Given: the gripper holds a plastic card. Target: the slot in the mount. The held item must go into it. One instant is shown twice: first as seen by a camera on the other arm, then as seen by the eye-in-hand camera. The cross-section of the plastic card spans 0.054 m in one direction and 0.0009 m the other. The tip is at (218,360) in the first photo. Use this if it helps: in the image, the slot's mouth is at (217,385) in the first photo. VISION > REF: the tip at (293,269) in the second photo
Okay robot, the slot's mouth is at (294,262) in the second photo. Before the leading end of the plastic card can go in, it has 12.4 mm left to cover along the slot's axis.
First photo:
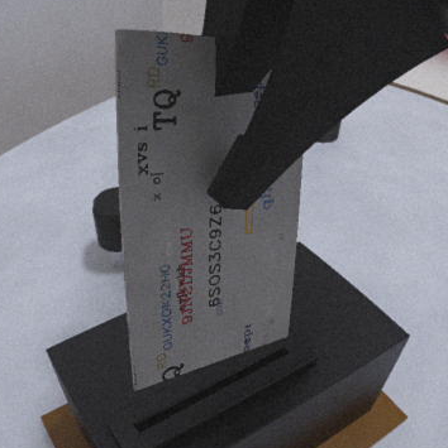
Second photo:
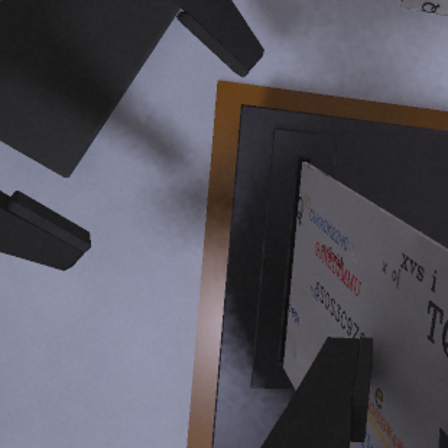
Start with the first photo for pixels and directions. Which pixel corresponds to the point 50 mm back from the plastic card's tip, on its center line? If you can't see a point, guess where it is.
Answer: (222,183)
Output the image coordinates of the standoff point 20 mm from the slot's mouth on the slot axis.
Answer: (219,343)
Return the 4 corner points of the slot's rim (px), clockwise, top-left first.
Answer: (135,424), (284,346), (289,351), (139,430)
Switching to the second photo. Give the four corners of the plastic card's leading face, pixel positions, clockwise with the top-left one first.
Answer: (301,167), (305,167), (286,362), (283,362)
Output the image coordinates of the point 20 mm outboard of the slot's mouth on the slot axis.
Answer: (294,273)
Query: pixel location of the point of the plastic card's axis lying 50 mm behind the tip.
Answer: (377,369)
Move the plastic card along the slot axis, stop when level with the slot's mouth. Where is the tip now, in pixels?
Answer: (294,262)
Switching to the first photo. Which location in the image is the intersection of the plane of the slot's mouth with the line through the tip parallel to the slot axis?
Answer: (217,385)
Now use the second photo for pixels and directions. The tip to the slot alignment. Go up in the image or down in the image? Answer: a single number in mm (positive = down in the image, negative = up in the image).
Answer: 0
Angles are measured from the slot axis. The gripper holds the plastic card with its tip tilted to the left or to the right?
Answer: The tip is tilted to the left.
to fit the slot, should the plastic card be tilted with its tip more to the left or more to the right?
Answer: right
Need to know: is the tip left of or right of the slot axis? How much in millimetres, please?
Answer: 0 mm
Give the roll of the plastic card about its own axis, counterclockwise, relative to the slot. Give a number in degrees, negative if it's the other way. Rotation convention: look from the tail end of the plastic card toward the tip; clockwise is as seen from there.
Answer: 2
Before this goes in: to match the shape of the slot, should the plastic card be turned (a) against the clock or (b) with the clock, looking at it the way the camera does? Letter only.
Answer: b
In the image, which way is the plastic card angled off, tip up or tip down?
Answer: Tip up
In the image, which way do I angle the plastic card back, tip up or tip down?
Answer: Tip down
